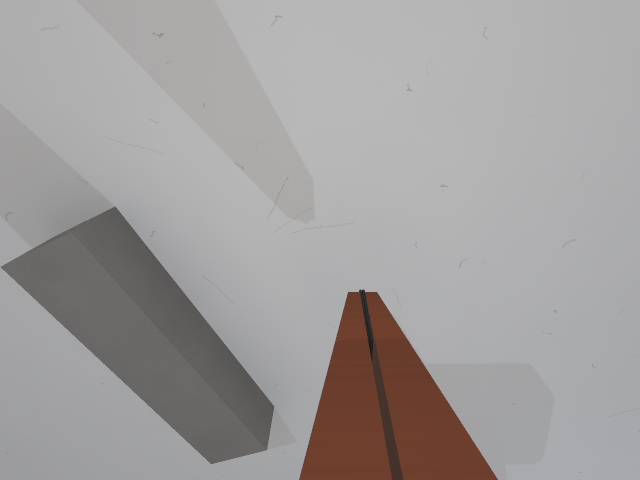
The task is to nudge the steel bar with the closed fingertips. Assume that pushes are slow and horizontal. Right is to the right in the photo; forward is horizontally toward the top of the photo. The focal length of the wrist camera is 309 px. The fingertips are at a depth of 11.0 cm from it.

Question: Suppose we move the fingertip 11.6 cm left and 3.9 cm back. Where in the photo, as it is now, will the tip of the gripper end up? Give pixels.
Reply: (79, 373)

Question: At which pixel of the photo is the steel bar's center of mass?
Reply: (169, 353)

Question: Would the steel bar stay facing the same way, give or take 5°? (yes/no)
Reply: no

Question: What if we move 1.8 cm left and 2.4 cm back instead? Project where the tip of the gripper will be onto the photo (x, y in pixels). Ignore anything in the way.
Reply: (310, 352)

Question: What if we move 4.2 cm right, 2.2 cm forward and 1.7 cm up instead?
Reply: (525, 284)

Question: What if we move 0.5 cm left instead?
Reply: (346, 304)
